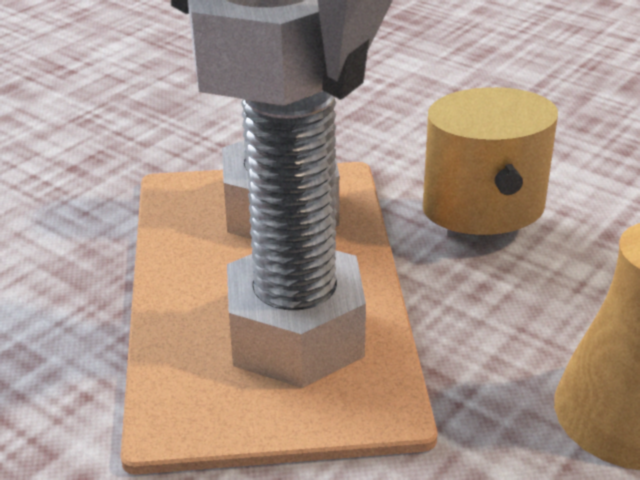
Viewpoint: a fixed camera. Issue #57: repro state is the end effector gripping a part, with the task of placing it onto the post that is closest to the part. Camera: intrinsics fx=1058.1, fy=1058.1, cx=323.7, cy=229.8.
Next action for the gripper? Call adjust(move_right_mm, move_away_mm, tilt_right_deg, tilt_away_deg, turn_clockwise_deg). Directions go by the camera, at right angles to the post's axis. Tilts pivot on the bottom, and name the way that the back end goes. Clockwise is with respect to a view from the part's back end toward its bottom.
adjust(4.0, -0.4, 1, -2, 0)
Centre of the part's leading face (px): (272,66)
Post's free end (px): (289,91)
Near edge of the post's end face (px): (290,111)
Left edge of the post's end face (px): (246,92)
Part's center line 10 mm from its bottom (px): (271,29)
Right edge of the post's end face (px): (332,89)
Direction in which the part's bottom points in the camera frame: [0.02, 0.83, 0.55]
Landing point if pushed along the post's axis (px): (273,90)
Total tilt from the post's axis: 2°
